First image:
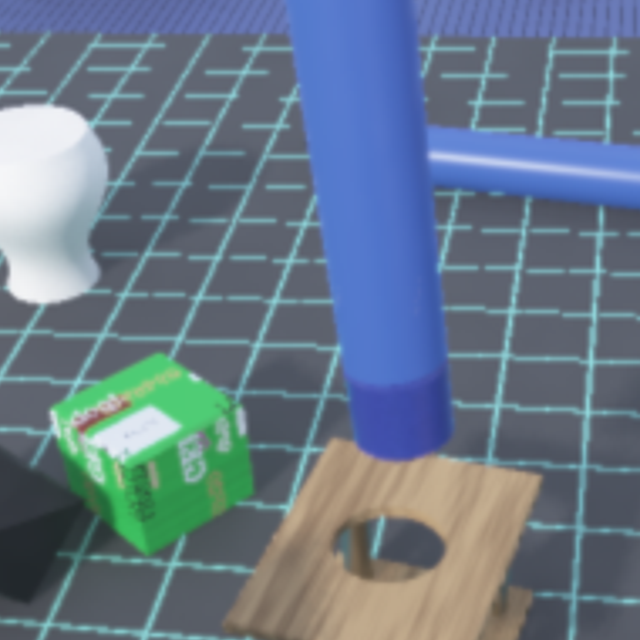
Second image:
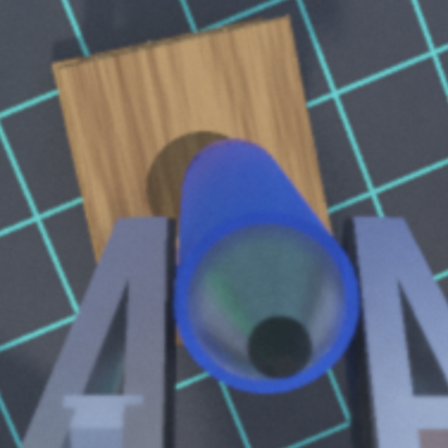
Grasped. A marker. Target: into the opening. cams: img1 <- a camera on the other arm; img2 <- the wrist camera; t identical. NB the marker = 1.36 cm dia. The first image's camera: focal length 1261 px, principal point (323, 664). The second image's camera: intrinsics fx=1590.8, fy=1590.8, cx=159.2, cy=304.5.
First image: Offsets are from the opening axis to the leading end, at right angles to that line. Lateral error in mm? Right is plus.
2.5 mm
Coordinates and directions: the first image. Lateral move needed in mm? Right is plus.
-2.5 mm
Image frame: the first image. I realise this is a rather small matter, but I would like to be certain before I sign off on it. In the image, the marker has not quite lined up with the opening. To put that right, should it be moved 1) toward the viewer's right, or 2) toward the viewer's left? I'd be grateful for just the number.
2
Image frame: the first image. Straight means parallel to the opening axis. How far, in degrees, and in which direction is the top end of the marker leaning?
5° to the left
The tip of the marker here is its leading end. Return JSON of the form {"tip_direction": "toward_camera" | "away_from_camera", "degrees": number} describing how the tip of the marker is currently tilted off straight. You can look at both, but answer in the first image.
{"tip_direction": "toward_camera", "degrees": 4}
